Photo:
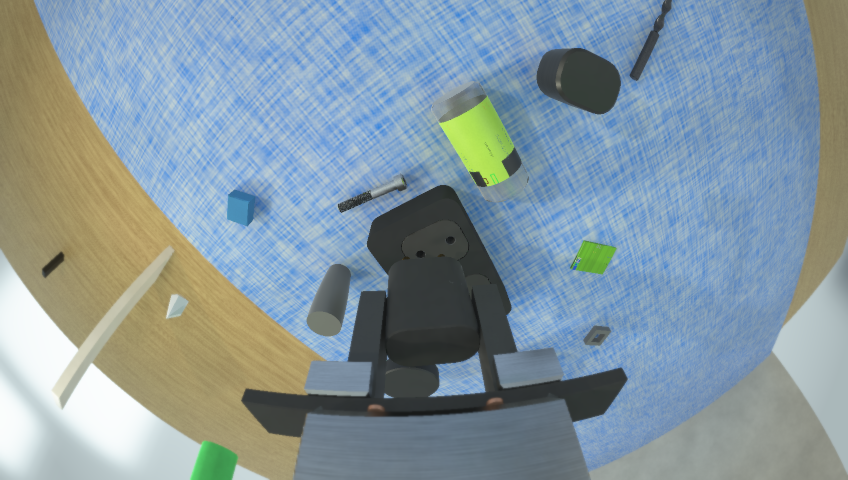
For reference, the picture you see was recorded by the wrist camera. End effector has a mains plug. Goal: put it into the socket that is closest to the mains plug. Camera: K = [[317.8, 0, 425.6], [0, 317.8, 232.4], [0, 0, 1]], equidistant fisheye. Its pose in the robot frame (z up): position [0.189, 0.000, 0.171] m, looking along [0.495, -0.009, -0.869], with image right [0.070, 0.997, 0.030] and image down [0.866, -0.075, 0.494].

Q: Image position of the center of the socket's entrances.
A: (435, 247)
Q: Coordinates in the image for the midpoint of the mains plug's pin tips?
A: (423, 258)
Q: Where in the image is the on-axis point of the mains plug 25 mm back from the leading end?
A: (426, 286)
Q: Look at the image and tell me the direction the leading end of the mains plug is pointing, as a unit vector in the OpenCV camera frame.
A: [-0.06, -0.48, 0.88]
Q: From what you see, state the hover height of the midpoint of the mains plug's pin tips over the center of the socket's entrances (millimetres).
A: 8.1 mm
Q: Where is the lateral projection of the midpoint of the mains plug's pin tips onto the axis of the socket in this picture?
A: (436, 255)
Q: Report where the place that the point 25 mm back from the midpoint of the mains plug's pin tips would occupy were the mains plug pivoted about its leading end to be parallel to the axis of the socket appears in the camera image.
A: (425, 287)
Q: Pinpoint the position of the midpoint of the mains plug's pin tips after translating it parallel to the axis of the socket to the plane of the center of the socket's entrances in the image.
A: (423, 250)
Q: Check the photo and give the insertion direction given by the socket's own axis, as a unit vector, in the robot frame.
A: [0.00, 0.00, -1.00]
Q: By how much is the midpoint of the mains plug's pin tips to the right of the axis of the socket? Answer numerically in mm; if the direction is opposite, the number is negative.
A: -6.8
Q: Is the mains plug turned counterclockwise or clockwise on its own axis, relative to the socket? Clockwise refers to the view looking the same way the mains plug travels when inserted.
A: Clockwise
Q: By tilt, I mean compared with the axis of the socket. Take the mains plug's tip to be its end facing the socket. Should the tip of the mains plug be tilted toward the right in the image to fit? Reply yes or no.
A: yes
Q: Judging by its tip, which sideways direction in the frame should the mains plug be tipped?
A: Right
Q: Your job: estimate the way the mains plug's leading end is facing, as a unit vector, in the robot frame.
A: [0.02, -0.03, -1.00]
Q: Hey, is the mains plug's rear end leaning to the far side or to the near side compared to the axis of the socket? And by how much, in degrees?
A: Near side, 0.9 degrees
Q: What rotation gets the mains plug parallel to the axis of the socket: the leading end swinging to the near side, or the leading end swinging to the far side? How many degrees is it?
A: Near side, 0.9 degrees
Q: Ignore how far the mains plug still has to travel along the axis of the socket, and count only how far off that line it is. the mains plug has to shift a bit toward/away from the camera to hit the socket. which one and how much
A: toward, 1.0 mm
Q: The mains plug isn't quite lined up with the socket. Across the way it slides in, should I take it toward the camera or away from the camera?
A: toward
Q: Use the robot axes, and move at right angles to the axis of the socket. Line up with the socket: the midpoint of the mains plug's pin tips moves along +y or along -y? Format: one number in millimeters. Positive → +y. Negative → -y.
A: 6.8
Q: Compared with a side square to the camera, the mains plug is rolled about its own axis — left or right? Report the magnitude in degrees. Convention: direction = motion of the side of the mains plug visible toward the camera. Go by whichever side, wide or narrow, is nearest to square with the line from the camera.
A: Right, 2.0 degrees
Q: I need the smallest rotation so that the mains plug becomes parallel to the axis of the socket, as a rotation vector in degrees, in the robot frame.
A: [2, 1, 0]
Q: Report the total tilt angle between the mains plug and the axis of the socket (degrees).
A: 2.2 degrees
